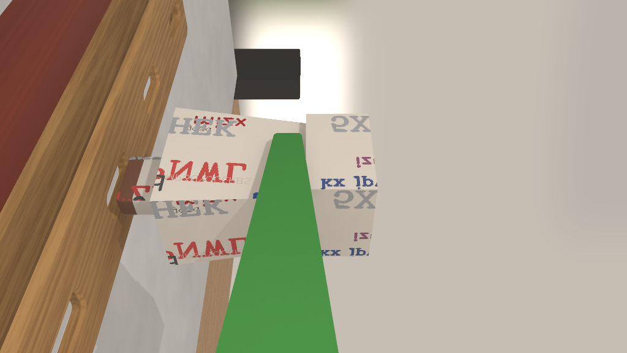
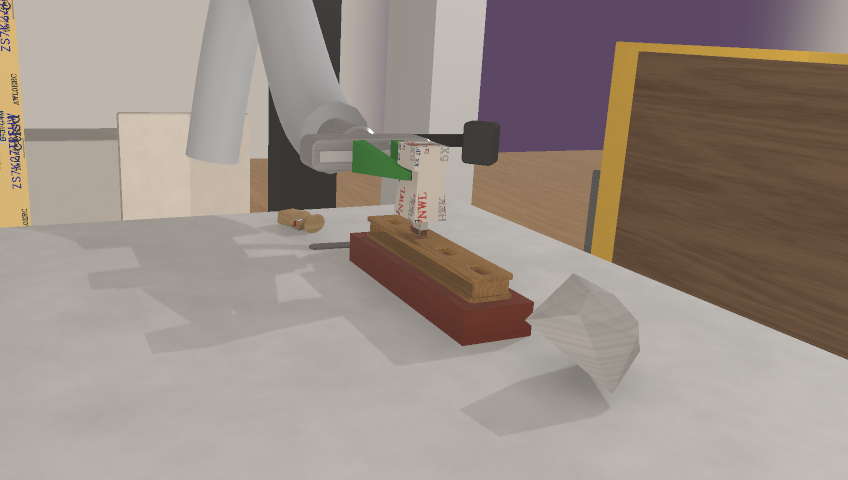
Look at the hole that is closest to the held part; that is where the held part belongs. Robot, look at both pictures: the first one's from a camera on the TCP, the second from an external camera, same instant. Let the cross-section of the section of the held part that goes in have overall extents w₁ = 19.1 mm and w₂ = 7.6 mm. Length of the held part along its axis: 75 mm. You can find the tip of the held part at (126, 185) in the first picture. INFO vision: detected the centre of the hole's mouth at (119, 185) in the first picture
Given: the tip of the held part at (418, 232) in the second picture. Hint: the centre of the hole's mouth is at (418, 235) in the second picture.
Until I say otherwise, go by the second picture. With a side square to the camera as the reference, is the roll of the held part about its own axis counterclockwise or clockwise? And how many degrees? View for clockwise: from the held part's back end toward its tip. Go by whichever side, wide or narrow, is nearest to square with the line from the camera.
counterclockwise, 27°
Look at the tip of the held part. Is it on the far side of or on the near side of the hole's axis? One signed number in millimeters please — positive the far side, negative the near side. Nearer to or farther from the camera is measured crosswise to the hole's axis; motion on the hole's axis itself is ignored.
0.0
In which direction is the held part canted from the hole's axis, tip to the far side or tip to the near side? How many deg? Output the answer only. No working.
0°
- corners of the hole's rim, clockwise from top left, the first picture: (123, 152), (130, 171), (114, 218), (107, 200)
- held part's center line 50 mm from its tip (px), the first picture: (287, 185)
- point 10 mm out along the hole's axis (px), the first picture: (151, 185)
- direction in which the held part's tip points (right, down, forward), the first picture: [-1.00, 0.00, 0.00]
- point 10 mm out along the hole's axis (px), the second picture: (419, 223)
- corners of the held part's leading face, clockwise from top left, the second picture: (410, 230), (417, 230), (427, 235), (419, 235)
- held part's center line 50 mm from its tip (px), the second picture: (422, 174)
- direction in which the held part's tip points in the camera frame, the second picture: [-0.06, 0.96, 0.26]
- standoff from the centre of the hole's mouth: 2.1 mm
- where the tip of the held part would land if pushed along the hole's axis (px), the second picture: (418, 235)
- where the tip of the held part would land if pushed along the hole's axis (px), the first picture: (119, 185)
